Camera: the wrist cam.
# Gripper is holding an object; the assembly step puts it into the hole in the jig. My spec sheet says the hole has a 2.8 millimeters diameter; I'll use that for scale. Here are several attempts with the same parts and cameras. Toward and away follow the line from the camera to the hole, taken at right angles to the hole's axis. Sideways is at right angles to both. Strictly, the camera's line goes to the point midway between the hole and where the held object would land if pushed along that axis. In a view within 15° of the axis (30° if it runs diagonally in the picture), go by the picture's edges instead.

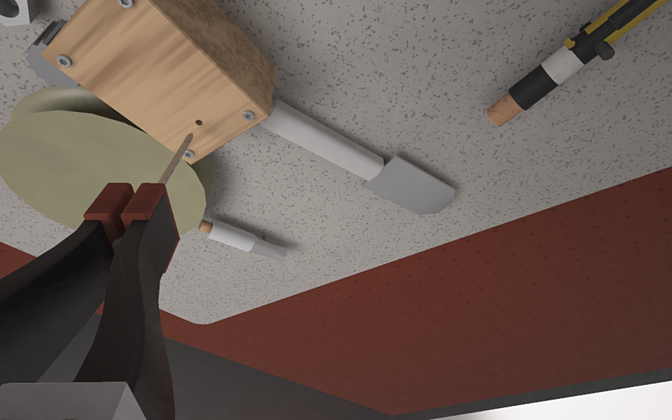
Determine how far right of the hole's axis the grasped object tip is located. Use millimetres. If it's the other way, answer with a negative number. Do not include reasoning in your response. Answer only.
-1.2
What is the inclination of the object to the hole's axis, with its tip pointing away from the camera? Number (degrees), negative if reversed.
14
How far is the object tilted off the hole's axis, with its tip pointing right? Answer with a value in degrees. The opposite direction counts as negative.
6
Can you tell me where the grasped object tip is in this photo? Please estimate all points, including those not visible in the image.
(192, 132)
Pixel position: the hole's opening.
(199, 122)

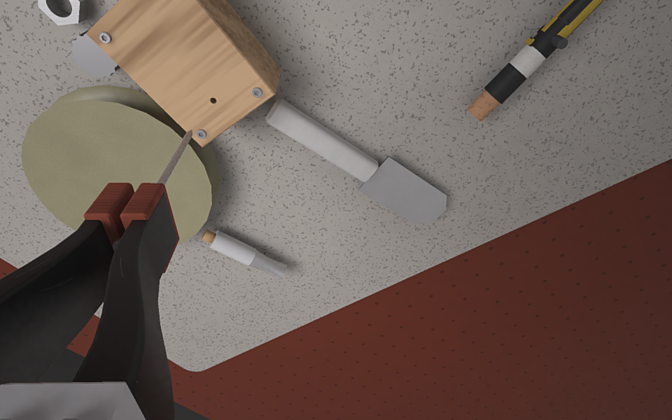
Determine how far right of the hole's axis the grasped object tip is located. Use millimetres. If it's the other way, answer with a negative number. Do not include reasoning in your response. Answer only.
-1.6
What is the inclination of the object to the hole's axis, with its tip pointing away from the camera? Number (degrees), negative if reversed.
0
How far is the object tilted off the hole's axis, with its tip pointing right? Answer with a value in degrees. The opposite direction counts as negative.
0
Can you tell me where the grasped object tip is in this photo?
(191, 130)
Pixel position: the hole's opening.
(213, 100)

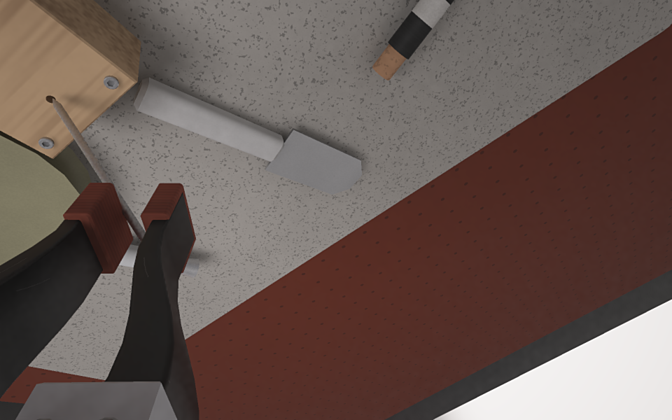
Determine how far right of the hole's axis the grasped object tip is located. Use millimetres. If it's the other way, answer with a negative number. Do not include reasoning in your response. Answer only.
0.5
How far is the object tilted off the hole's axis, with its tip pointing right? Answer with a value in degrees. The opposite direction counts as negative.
-28
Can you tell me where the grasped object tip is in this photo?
(53, 98)
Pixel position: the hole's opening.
(50, 99)

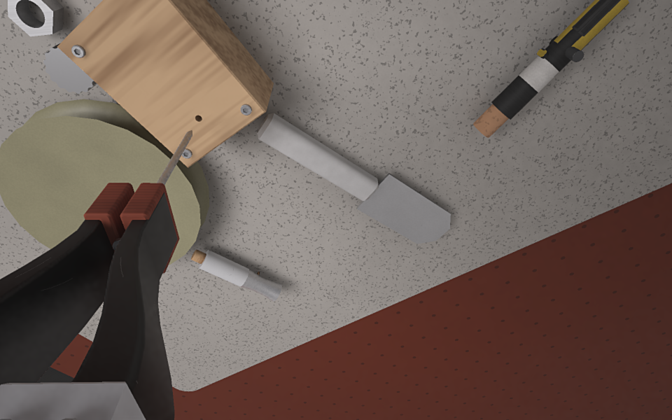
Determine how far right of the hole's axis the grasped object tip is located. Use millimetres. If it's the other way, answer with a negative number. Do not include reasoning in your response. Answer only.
0.0
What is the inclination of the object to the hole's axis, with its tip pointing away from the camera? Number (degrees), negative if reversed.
0
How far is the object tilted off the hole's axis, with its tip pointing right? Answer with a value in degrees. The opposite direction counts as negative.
0
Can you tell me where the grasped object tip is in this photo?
(191, 130)
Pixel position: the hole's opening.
(198, 118)

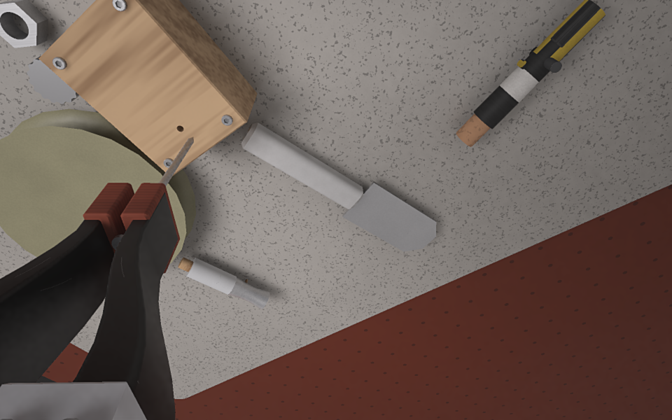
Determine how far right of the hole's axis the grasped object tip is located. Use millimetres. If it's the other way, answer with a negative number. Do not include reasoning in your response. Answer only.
5.6
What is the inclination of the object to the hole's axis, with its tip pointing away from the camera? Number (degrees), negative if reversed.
2
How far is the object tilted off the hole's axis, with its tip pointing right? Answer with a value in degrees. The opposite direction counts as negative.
2
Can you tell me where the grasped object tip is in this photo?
(193, 137)
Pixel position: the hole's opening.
(180, 128)
